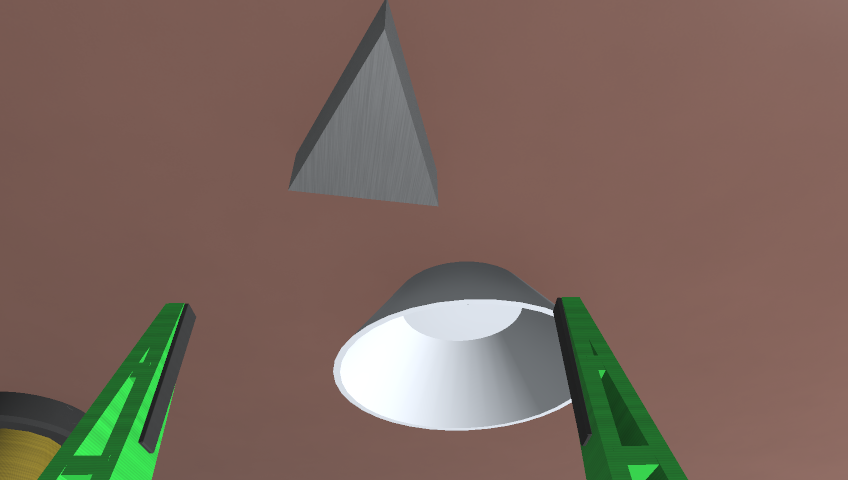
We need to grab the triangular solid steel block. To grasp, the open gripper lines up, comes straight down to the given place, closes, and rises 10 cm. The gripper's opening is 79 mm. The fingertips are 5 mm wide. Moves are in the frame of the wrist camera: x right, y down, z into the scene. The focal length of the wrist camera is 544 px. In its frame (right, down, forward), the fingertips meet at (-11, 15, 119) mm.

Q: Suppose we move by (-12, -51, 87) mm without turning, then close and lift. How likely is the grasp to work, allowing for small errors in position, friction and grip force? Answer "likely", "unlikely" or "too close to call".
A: too close to call
